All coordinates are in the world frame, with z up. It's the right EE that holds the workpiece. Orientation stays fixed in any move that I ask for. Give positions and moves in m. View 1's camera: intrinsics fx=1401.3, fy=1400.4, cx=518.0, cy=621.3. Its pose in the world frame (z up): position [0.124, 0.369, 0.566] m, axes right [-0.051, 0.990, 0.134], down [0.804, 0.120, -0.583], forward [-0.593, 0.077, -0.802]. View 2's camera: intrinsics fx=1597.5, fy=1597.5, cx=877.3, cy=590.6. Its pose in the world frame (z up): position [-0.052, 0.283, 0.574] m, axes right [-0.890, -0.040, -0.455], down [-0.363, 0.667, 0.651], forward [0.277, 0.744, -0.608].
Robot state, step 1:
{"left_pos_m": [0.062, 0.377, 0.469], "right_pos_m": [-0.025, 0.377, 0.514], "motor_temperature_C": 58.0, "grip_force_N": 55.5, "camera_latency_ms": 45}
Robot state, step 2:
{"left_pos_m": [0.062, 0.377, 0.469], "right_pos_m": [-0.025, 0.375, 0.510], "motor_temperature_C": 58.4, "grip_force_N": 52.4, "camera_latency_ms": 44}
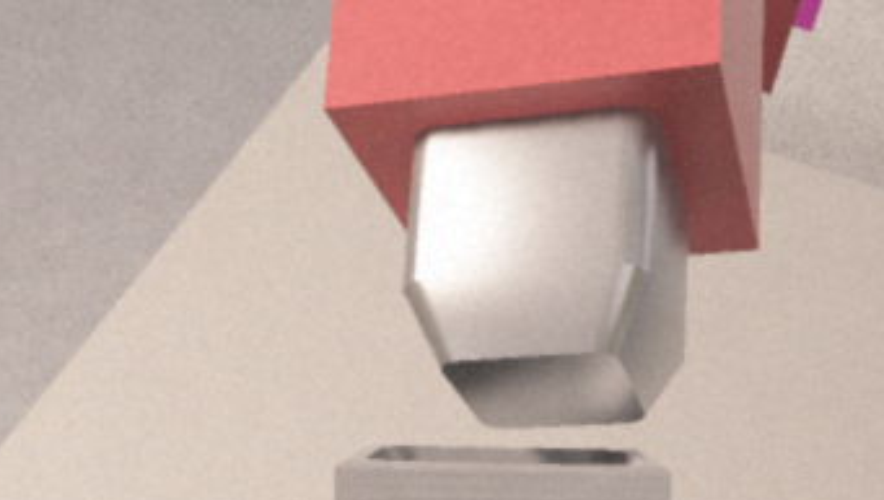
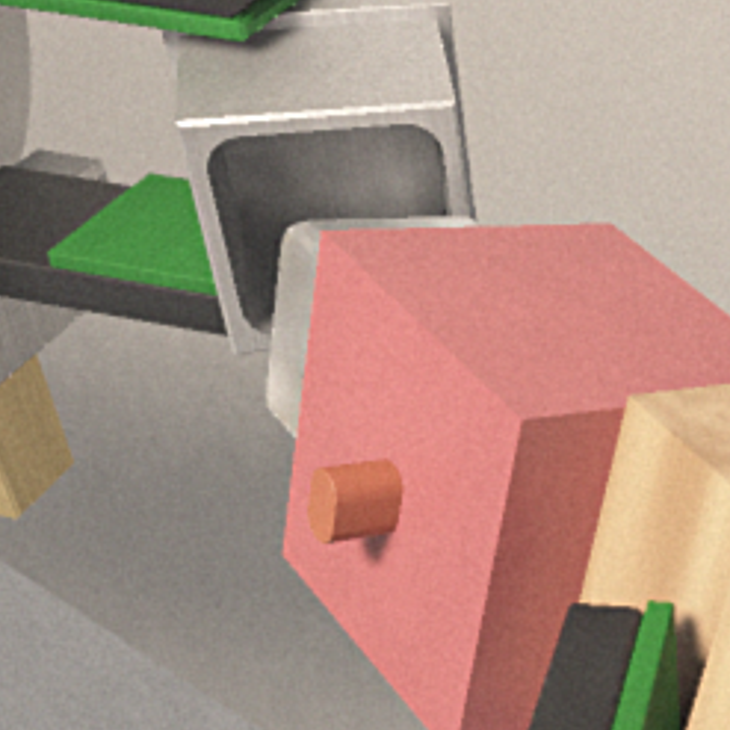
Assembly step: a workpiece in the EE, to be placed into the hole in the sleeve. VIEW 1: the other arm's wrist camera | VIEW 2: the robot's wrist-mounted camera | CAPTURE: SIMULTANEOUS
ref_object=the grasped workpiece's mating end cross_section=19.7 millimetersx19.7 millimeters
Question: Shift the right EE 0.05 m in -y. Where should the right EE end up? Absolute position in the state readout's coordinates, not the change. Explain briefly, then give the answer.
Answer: Now at [-0.025, 0.375, 0.510]
Move by [0.000, -0.050, 0.000]
x: -0.025 + 0.000 = -0.025
y: 0.375 - 0.050 = 0.325
z: 0.510 + 0.000 = 0.510
So: [-0.025, 0.325, 0.510]
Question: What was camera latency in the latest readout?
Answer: 44 ms
